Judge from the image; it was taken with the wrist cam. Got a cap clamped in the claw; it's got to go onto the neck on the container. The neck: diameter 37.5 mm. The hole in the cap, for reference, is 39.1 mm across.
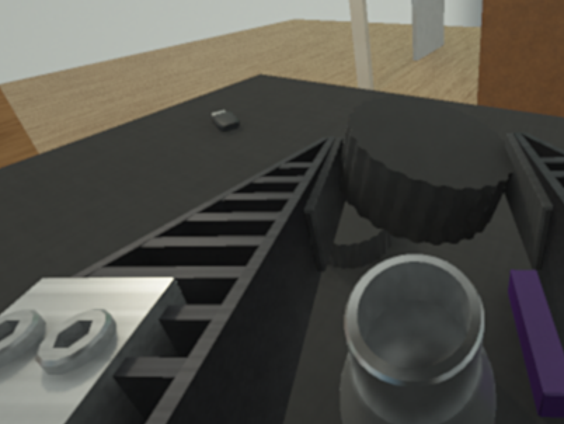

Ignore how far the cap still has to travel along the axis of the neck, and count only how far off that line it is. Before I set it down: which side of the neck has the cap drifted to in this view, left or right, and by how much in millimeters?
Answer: Right, 2.2 millimeters
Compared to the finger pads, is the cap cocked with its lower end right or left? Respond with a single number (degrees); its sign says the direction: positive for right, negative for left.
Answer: -15.7
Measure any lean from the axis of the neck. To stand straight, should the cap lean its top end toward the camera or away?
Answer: away
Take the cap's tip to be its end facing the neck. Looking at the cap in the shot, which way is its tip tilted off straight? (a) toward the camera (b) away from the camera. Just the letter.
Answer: b
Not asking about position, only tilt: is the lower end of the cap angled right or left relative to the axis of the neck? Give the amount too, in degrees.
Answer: 15.7° left
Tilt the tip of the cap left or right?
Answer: Right
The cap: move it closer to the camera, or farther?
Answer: Closer
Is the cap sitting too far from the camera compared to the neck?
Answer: Yes
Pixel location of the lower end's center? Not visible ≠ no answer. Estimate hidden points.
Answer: (416, 183)
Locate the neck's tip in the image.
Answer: (413, 306)
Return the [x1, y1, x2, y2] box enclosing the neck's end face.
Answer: [346, 254, 481, 380]
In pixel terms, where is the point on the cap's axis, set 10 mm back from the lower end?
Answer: (426, 153)
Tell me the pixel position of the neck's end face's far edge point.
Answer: (412, 254)
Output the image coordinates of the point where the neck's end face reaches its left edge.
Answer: (347, 308)
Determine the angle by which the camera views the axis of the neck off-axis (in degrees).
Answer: 35.8
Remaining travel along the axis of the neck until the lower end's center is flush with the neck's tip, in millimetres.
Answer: 28.8 mm
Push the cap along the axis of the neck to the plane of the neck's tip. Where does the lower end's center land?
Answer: (419, 259)
